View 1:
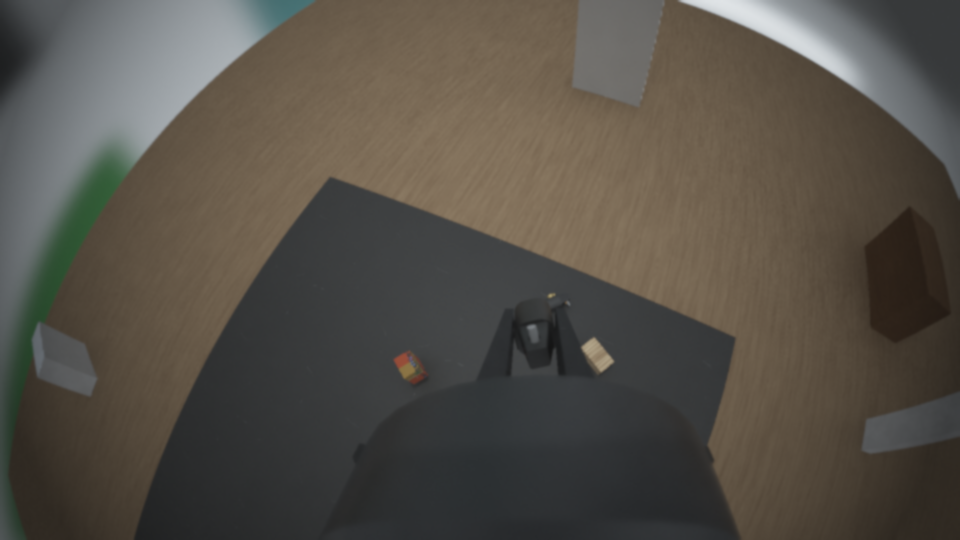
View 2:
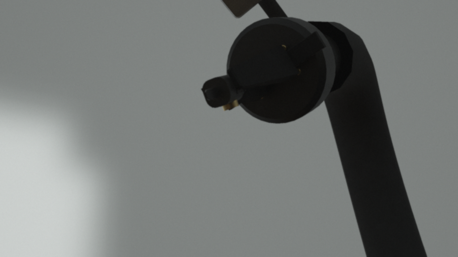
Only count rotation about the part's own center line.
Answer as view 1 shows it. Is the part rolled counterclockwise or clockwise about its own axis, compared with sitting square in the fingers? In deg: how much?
Counterclockwise, 13°
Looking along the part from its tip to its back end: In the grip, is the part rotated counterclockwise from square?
No
